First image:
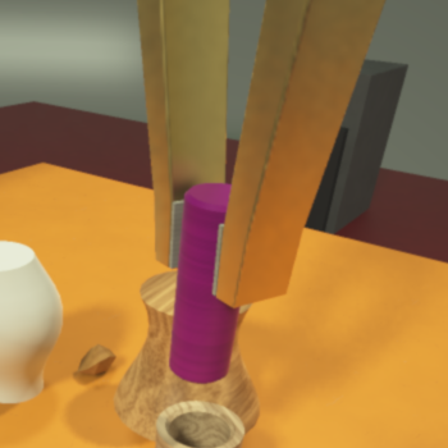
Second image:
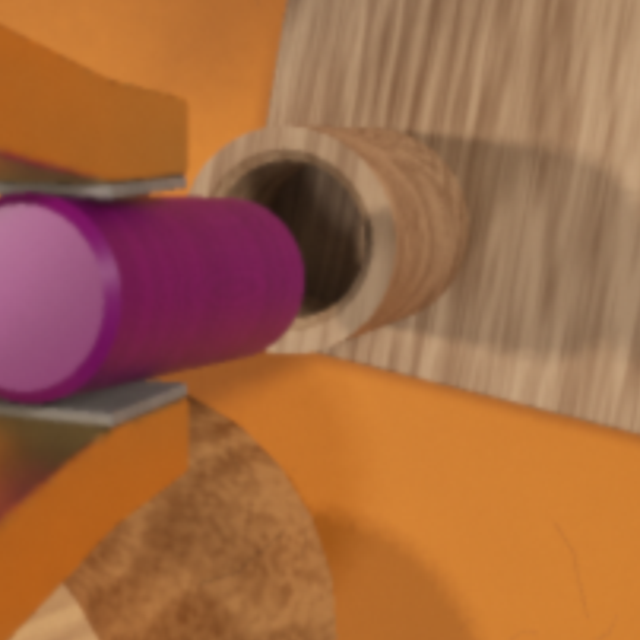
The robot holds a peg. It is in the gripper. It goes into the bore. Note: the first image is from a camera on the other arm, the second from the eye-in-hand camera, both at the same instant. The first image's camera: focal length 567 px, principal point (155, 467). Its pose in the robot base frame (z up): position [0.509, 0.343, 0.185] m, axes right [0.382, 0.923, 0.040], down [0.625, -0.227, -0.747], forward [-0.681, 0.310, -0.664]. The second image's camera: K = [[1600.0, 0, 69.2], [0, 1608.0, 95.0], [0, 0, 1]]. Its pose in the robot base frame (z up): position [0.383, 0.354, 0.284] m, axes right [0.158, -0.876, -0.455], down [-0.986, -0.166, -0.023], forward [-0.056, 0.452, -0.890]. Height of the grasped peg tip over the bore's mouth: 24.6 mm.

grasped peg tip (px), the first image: (198, 368)
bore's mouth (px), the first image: (200, 426)
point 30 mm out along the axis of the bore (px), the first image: (208, 359)
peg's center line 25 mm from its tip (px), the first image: (206, 306)
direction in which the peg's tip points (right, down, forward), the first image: [-0.06, 0.72, 0.69]
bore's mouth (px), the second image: (284, 239)
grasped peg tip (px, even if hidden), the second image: (231, 277)
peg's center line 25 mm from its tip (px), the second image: (158, 284)
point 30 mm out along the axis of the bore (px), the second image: (210, 252)
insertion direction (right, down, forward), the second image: [0.46, 0.02, 0.89]
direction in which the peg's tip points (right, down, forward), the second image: [0.45, 0.07, 0.89]
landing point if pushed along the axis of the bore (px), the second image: (290, 265)
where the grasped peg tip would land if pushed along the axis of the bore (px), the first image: (192, 421)

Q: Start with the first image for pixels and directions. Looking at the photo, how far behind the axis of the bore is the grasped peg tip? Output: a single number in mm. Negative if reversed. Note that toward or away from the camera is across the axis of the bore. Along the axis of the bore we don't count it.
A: 2.4

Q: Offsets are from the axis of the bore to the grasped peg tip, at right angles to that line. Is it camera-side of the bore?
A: No.

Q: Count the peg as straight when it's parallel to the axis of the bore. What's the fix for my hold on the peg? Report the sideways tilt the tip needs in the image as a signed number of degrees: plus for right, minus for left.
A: 2°

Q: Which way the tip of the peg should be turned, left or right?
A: It should be turned to the right.

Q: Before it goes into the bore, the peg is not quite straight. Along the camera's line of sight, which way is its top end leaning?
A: Toward the camera
